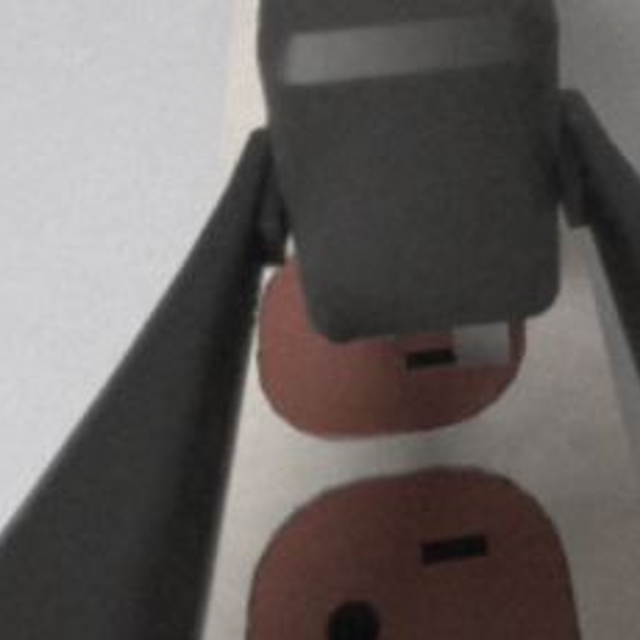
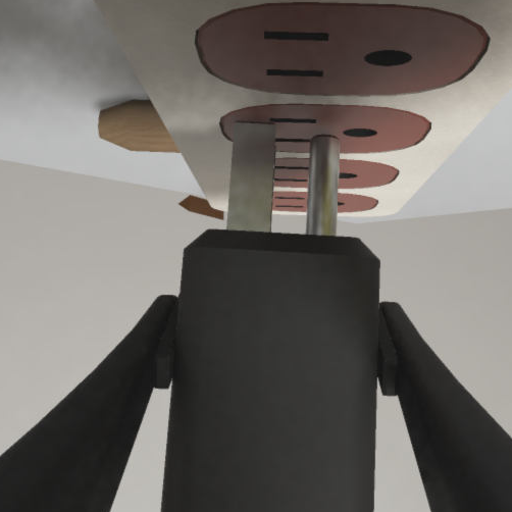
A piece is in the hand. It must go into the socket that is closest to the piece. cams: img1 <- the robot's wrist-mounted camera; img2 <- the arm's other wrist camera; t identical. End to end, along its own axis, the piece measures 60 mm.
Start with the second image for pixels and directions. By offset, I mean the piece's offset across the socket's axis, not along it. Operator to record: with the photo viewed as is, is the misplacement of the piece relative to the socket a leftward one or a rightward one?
Leftward
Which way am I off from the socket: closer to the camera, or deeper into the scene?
Closer to the camera.
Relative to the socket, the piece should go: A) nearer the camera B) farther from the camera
B
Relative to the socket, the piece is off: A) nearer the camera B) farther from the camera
A
